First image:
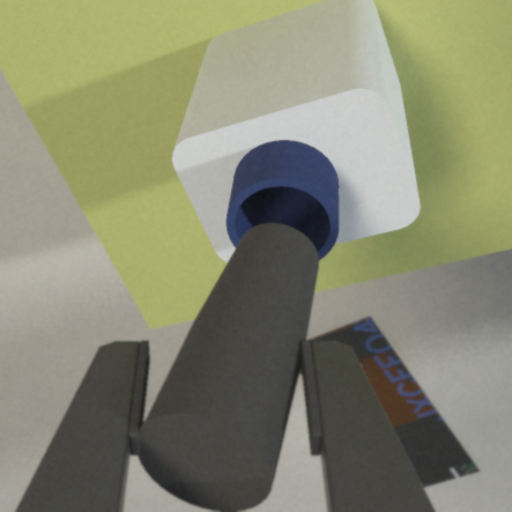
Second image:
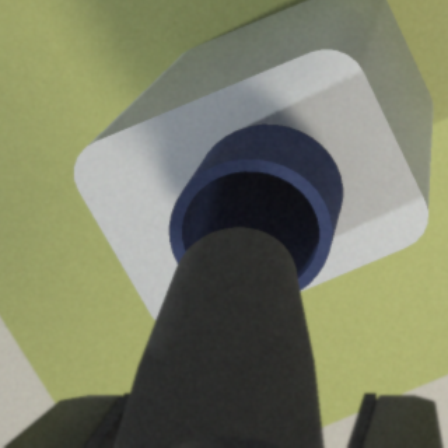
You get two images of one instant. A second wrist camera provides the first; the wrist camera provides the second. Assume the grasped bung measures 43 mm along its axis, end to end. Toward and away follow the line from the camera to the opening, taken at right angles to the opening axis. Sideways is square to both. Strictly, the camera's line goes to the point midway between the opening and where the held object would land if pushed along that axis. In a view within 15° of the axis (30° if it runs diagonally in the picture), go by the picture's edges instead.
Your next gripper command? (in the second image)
Tilt the grasped bung's tail end 8° left and 4° away from the camera, pivoting on its tip. Shift the grasped bung 1 mm left and 1 mm towards the camera. Then slide it straight in.
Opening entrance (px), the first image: [282, 226]
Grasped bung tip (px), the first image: [278, 257]
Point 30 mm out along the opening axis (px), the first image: [271, 343]
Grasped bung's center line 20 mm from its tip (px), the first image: [249, 338]
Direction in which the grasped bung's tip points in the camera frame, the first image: [0.27, -0.51, 0.81]
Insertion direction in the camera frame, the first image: [0.11, -0.53, 0.84]
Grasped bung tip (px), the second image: [235, 282]
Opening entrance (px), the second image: [251, 233]
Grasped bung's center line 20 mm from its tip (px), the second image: [227, 375]
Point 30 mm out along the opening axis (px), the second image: [192, 364]
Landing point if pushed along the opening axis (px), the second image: [253, 242]
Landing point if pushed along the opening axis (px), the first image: [281, 220]
